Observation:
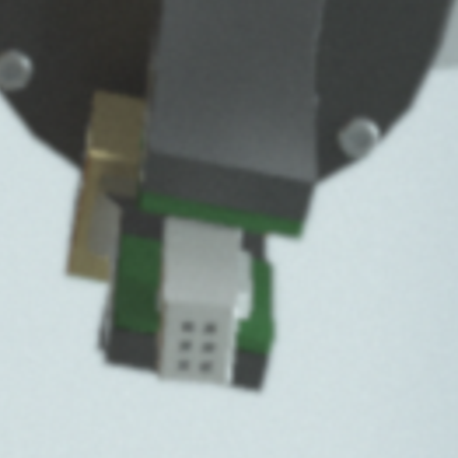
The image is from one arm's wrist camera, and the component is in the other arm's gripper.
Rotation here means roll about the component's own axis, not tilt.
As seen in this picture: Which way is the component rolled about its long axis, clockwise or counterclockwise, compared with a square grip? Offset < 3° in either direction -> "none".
Counterclockwise
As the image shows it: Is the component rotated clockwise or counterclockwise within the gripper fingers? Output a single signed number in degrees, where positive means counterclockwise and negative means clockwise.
7
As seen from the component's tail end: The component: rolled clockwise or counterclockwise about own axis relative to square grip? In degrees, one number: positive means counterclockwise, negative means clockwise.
-7
